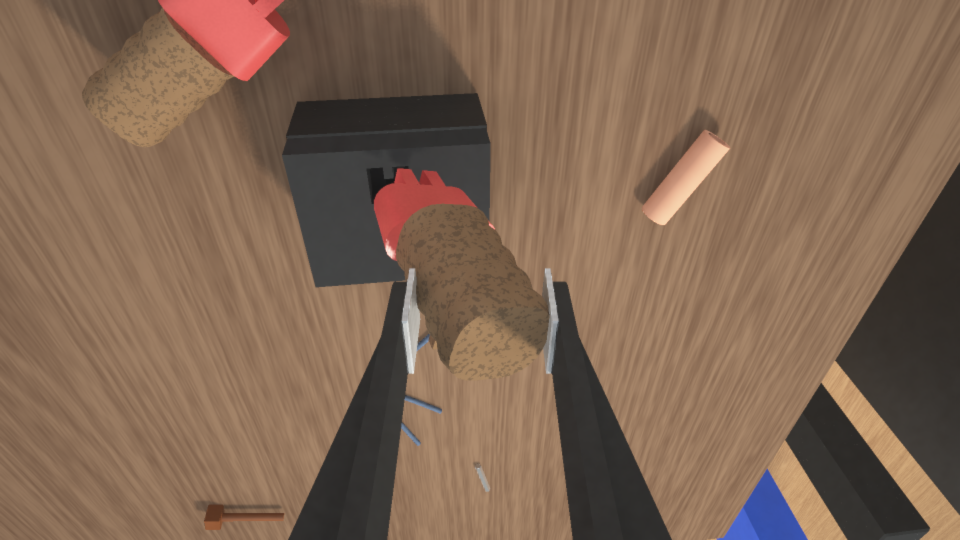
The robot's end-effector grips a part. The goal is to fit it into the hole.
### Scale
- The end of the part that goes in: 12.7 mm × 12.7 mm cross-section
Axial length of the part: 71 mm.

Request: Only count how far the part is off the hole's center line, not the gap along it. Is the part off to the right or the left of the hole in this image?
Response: The right
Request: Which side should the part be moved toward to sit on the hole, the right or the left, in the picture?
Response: left
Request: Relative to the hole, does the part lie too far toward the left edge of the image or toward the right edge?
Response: It lies too far toward the right edge.
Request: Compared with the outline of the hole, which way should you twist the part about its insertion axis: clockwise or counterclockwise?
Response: Twist it counterclockwise.
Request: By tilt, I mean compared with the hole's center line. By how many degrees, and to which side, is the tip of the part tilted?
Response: 15° to the left
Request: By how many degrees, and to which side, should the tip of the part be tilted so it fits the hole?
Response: 15° to the right
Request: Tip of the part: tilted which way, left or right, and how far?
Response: 15° to the left
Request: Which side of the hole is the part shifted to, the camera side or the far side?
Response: The camera side, 6.3 mm.
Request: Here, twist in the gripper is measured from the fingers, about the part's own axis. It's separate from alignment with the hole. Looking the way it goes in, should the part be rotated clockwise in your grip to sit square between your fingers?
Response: No
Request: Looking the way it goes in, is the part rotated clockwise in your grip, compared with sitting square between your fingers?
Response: Yes
